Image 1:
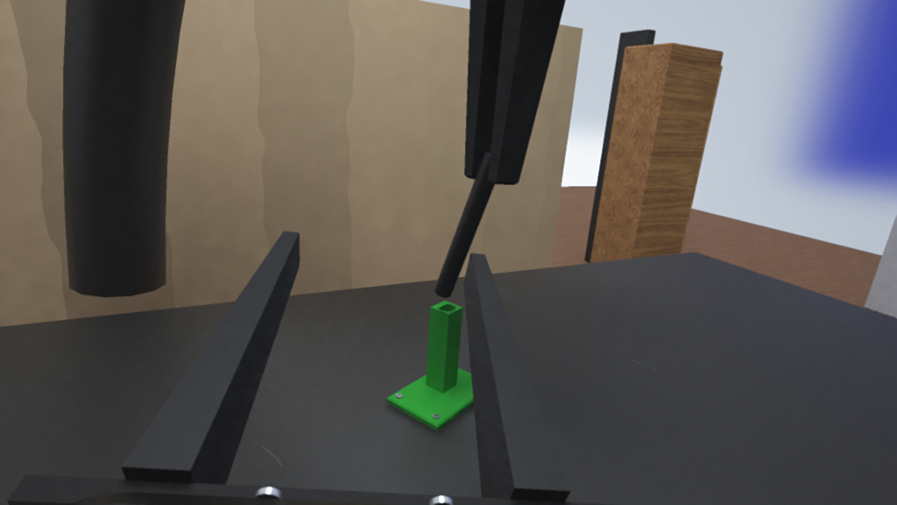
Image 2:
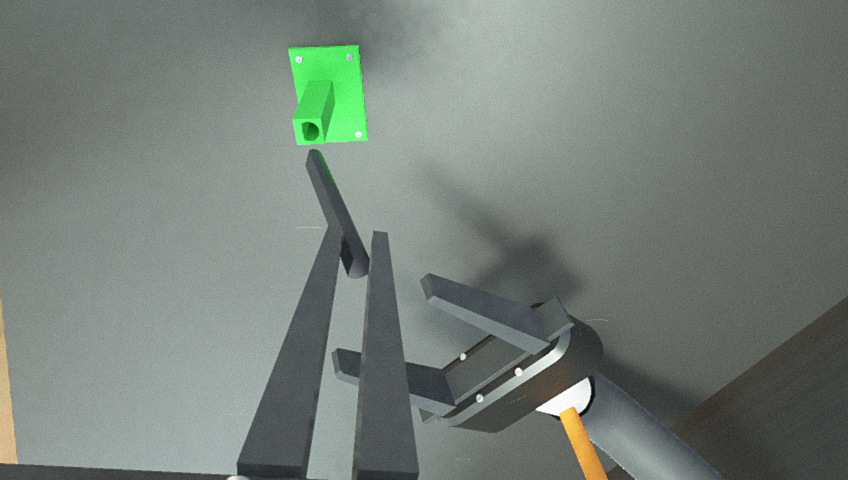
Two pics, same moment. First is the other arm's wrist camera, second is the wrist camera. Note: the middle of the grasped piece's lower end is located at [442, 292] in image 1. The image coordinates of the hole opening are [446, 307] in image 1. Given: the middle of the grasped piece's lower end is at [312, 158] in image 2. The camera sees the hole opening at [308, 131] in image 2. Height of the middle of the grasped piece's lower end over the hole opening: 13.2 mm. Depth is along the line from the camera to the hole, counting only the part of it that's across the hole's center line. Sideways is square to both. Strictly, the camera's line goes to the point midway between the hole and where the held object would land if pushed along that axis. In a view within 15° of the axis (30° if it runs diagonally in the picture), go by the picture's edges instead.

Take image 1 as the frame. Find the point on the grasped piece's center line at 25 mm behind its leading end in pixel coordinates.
[455, 257]

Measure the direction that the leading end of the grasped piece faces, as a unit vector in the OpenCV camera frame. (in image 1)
[-0.30, 0.82, 0.49]

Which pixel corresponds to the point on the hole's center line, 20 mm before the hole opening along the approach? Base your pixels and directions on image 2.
[302, 150]

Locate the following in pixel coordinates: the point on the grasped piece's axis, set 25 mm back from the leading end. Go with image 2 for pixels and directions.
[323, 183]

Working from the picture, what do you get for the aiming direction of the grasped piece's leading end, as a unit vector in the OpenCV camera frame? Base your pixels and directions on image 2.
[-0.36, -0.59, 0.72]

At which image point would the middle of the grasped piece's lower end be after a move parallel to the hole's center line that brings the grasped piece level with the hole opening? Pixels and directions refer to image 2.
[316, 146]

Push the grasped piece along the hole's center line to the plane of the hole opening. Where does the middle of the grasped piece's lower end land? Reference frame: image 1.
[441, 312]

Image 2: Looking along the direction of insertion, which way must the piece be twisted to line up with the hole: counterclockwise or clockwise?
counterclockwise

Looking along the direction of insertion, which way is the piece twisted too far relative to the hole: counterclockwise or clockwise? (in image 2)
clockwise

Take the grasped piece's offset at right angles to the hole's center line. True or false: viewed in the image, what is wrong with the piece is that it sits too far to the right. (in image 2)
True

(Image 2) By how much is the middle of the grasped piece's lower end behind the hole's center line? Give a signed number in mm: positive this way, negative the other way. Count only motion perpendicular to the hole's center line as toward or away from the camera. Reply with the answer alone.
6.8

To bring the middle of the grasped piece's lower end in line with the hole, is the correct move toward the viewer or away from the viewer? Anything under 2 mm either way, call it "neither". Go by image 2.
toward
